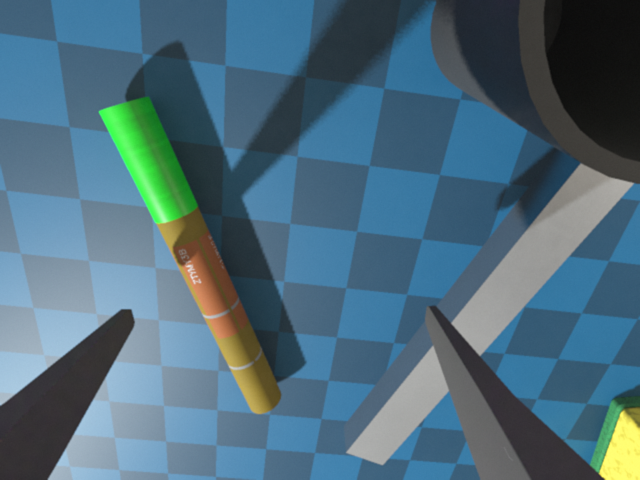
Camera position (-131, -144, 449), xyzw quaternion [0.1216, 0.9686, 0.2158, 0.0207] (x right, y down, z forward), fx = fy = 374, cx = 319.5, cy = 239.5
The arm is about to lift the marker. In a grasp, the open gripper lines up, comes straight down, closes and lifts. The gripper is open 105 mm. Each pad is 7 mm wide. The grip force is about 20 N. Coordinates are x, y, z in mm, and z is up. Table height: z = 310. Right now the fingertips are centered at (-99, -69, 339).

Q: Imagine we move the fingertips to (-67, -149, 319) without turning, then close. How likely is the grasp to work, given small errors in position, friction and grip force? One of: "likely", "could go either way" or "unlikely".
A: could go either way

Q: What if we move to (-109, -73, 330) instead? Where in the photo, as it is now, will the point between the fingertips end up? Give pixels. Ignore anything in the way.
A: (304, 286)

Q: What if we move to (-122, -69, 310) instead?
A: (339, 261)

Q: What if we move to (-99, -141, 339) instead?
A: (205, 109)

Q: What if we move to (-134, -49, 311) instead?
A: (375, 294)

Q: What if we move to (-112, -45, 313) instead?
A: (329, 315)

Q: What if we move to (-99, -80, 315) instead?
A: (277, 256)
